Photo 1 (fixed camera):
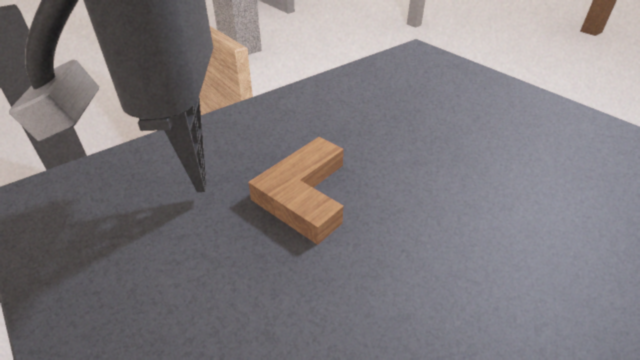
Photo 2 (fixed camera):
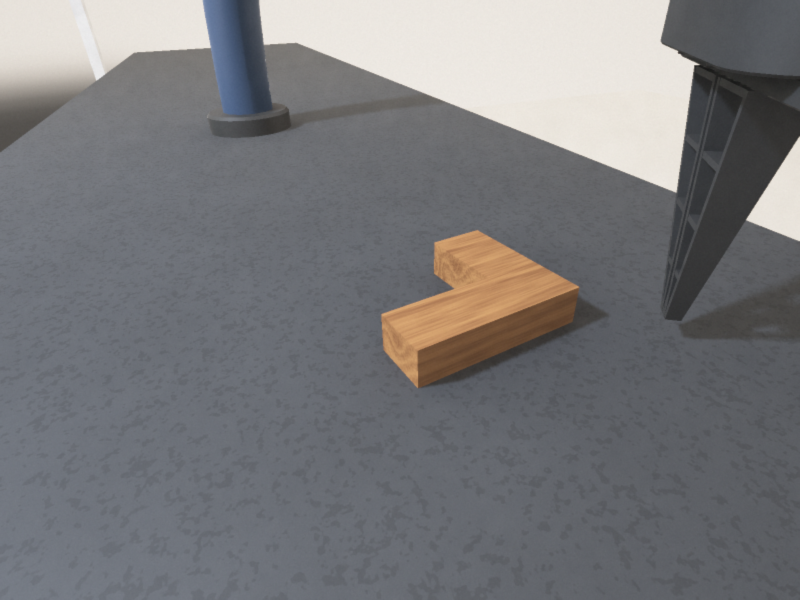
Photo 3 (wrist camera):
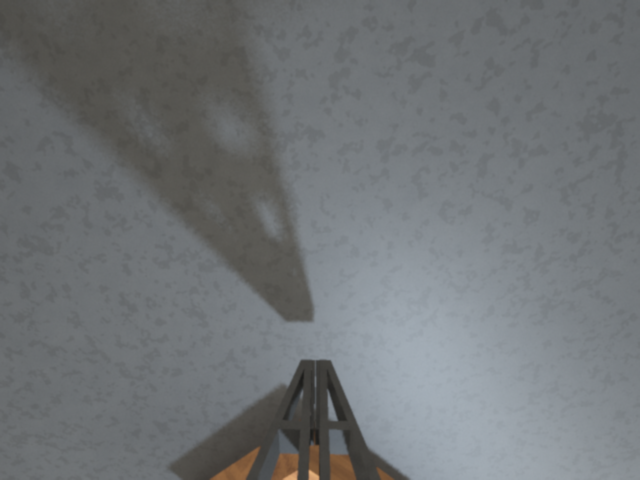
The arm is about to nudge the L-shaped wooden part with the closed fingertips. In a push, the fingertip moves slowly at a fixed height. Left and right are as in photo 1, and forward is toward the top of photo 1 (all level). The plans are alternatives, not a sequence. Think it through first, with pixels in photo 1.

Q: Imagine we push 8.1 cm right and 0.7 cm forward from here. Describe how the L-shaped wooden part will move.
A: Center of mass: (301, 185)
Path: (201, 188) to (309, 182)
The line of the push goes through the center of mass.
The fingertip meets that side 43° from head-on, so it slides along it, and the force ends up right of the center of mass.
That turns it counterclockwise.
Answer: It slides, and turns counterclockwise by about 10° (seen from above).

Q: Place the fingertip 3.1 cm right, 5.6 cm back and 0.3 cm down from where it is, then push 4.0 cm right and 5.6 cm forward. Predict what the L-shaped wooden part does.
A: Center of mass: (301, 185)
Path: (231, 248) to (296, 190)
The line of the push goes through the center of mass.
That leaves almost no lever to turn it.
Answer: It slides along with almost no turn.

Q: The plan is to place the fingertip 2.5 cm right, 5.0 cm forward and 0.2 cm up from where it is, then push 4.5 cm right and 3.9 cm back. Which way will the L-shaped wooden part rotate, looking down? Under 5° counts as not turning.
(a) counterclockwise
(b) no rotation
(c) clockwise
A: Center of mass: (301, 185)
Path: (244, 146) to (295, 176)
Looking along the push, its line passes 0.1 cm left of the center of mass.
That leaves almost no lever to turn it.
Answer: b

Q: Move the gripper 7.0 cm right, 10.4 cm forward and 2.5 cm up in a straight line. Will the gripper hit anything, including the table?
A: Path of the gripper's tip: (201, 188) to (299, 92)
Height above the table: 1.1 cm to 3.6 cm
Nothing is in the way.
Answer: No.

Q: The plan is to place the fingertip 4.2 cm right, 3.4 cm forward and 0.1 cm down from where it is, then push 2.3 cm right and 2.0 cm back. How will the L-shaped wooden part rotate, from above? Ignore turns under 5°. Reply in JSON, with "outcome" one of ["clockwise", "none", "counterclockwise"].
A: Center of mass: (301, 185)
Path: (263, 161) to (290, 177)
The line of the push goes through the center of mass.
That leaves almost no lever to turn it.
Answer: {"outcome": "none"}
